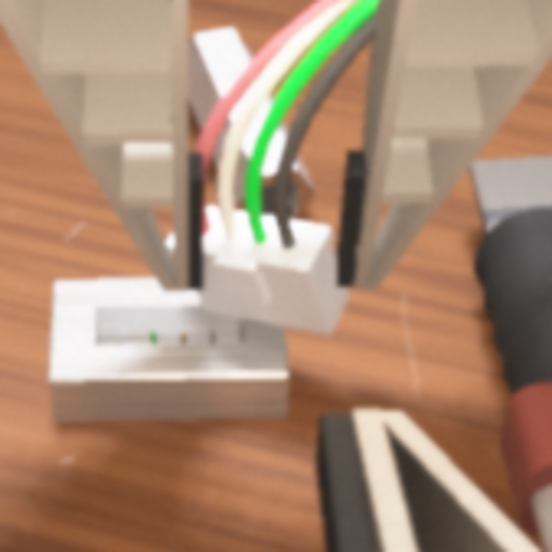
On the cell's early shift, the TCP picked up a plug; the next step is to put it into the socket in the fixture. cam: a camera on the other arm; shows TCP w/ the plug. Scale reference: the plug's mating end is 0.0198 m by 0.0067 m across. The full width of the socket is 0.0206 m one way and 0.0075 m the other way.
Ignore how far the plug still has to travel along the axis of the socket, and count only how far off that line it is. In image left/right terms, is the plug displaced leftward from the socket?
No
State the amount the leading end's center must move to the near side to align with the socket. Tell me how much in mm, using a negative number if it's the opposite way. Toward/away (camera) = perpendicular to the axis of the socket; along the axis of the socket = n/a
+1.1
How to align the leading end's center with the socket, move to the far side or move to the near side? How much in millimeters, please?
near side, 1.1 mm
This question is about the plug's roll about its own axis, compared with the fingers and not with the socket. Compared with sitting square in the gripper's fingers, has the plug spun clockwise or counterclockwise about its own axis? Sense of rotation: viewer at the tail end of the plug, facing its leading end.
clockwise
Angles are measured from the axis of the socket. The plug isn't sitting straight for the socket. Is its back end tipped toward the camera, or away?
Toward
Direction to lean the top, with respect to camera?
Away from the camera.
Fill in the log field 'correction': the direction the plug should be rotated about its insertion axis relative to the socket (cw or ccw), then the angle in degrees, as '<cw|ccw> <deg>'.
ccw 28.9
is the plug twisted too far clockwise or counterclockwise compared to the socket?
clockwise
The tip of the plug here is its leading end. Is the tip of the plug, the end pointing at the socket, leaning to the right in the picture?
Yes
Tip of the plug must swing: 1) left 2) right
1
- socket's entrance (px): [168, 325]
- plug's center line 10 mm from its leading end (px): [256, 258]
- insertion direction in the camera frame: [0.02, 0.62, 0.78]
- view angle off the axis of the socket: 45.1°
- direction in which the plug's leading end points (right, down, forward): [0.32, 0.52, 0.79]
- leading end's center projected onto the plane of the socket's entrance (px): [275, 321]
